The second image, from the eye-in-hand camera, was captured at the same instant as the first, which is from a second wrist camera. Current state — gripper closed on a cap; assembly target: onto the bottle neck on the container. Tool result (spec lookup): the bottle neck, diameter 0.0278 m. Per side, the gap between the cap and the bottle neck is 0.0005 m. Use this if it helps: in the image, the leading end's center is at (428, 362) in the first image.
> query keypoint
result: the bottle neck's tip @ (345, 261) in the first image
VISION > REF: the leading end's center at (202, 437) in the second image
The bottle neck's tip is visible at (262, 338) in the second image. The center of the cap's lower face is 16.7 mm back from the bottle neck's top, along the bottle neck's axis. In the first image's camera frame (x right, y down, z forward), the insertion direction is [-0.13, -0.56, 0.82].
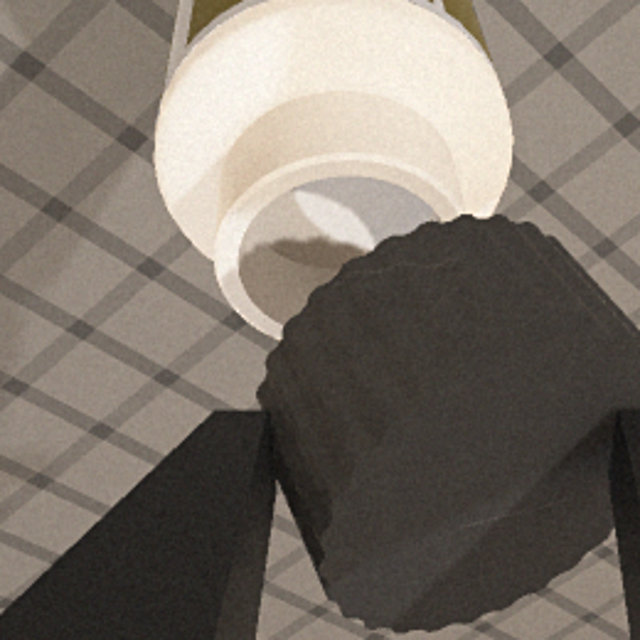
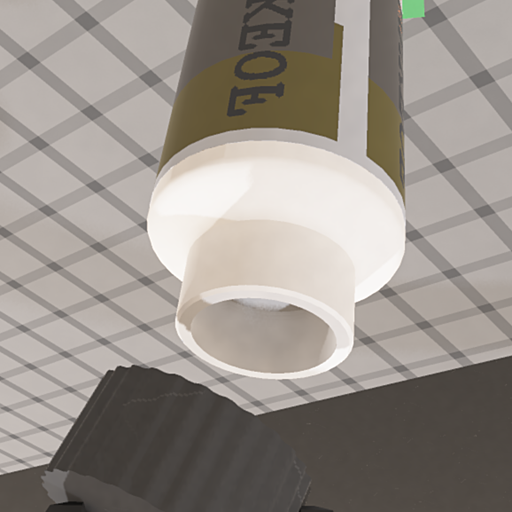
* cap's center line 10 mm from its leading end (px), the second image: (170, 500)
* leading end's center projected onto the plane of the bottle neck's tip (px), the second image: (217, 335)
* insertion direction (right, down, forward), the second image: [0.14, -0.76, 0.64]
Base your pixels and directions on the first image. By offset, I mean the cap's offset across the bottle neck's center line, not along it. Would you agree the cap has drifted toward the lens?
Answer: Yes
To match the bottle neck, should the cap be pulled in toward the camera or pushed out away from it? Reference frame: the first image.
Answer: Pushed out
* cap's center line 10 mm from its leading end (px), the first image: (477, 438)
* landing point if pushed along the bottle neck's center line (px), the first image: (410, 248)
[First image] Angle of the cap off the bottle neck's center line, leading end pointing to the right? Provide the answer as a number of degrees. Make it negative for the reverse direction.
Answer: -18.3
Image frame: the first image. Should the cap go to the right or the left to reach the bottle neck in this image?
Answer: The left
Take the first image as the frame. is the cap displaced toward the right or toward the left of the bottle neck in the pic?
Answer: toward the right
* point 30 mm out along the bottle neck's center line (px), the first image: (363, 496)
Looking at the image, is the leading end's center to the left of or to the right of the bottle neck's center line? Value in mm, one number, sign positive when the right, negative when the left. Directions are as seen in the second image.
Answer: -7
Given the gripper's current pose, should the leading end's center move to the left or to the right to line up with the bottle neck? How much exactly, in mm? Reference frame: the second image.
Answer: 7 mm right
